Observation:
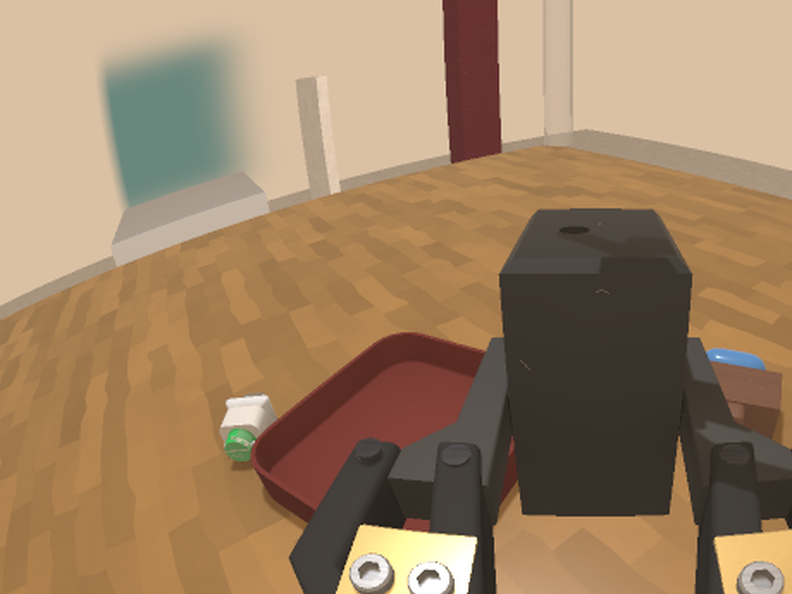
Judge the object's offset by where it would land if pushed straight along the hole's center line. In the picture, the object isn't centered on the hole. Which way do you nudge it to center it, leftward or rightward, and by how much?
Rightward, 2.8 mm
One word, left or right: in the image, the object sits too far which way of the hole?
left
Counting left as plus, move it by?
-2.8 mm
